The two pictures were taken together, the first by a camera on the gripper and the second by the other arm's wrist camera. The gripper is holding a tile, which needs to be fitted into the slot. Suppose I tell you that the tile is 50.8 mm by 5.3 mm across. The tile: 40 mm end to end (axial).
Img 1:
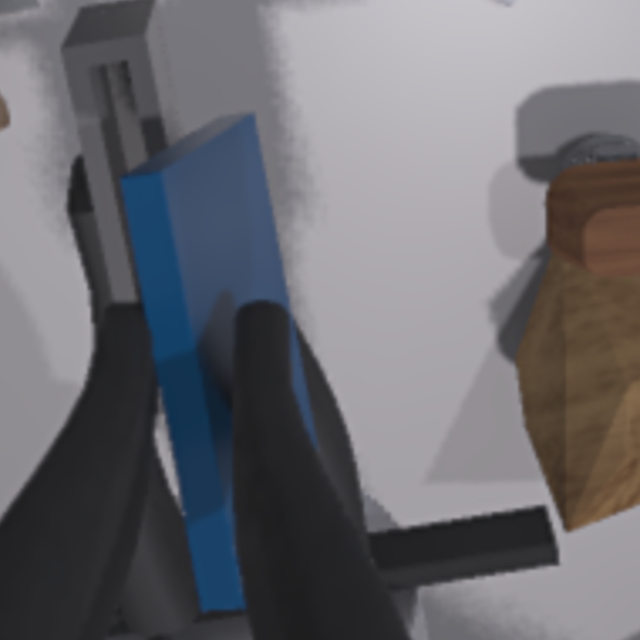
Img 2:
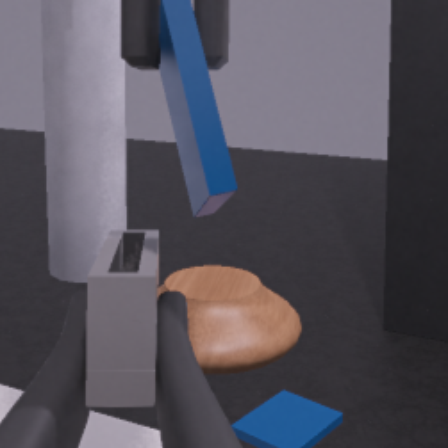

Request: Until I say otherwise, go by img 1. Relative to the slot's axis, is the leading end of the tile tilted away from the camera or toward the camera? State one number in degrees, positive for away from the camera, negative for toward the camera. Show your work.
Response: Leading end at (270, 289)
30 mm back along its center line: (207, 362)
If it were straight, that would be at (272, 401)
The difference has a component of 28.3 px toward the camera
At about 7.55 px/mm, that's 28.3 / 7.55 = 3.7 mm
Its tail end leans asin(3.7 / 30) = 7° that way, so its leading end points away from the camera
Answer: 7
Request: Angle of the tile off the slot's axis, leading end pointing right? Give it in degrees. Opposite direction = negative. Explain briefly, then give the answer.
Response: Leading end at (270, 289)
30 mm back along its center line: (207, 362)
If it were straight, that would be at (272, 401)
The difference has a component of 67.9 px left
At about 8.25 px/mm, that's 67.9 / 8.25 = 8.2 mm
Its tail end leans asin(8.2 / 30) = 16° that way, so its leading end points right
Answer: 16
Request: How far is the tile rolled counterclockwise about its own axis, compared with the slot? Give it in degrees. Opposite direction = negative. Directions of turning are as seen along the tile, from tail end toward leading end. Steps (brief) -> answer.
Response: Across its leading end, its midline runs from (236, 113) to (303, 465)
Matched to the slot, that would run from (243, 112) to (296, 465)
So it's rolled about 2° counterclockwise
Answer: 2
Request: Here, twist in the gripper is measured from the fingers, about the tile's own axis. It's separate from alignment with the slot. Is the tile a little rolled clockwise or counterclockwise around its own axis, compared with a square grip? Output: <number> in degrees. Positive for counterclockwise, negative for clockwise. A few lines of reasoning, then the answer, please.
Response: Across its leading end, its midline runs from (236, 113) to (303, 465)
Square in the fingers, that would run from (269, 111) to (270, 464)
So it's rolled about 11° counterclockwise
Answer: 11
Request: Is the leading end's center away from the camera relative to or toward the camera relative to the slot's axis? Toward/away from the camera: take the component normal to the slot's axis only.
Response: away
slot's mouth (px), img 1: (141, 226)
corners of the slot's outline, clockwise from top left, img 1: (87, 67), (127, 60), (191, 379), (154, 385)
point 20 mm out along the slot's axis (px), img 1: (129, 287)
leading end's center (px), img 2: (212, 206)
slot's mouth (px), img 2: (129, 249)
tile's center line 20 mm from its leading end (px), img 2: (191, 116)
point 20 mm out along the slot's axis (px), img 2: (130, 159)
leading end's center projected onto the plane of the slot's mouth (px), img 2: (212, 256)
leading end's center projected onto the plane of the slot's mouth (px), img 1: (269, 257)
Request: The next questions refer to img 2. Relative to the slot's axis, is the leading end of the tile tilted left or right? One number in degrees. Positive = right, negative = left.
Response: 14
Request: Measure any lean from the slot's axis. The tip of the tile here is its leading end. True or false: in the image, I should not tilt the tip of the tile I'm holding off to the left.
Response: False
